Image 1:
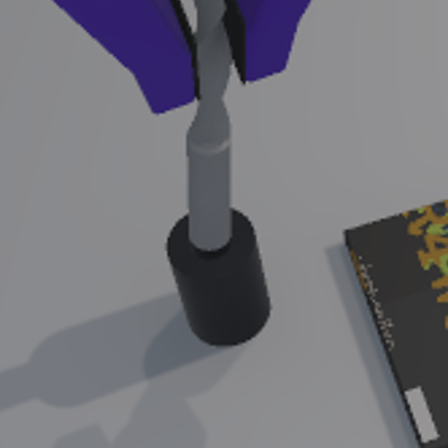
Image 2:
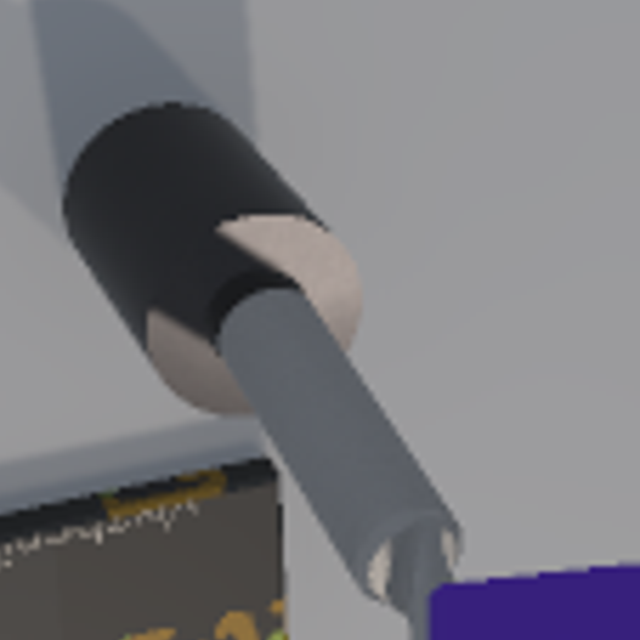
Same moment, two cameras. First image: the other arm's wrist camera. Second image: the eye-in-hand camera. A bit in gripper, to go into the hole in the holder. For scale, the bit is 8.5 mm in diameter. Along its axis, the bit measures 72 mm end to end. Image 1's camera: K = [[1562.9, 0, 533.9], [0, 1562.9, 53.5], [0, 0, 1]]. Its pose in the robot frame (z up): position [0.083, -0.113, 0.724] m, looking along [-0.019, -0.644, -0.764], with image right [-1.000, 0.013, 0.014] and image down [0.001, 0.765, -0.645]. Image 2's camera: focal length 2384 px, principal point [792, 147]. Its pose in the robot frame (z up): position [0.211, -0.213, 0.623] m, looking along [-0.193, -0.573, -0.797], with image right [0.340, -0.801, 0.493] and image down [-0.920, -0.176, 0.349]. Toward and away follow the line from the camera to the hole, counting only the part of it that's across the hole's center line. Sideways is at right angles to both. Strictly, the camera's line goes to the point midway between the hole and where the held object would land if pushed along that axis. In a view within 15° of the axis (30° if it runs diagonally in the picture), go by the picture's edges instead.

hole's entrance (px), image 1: [211, 242]
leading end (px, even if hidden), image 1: [209, 236]
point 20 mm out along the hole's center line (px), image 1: [196, 186]
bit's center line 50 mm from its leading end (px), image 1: [208, 73]
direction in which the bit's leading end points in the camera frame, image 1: [-0.14, 0.69, 0.71]
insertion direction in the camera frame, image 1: [-0.01, 0.64, 0.76]
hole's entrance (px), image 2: [256, 316]
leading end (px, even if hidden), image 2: [265, 327]
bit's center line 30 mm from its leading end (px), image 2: [401, 543]
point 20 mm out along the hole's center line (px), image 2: [338, 422]
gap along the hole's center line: 2.1 mm
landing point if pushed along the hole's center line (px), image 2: [257, 317]
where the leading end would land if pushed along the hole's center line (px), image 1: [211, 241]
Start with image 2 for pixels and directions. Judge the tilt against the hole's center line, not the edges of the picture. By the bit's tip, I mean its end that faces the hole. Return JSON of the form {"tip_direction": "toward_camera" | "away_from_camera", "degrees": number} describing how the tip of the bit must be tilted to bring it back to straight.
{"tip_direction": "away_from_camera", "degrees": 8}
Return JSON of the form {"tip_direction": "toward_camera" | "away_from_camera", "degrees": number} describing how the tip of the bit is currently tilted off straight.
{"tip_direction": "toward_camera", "degrees": 8}
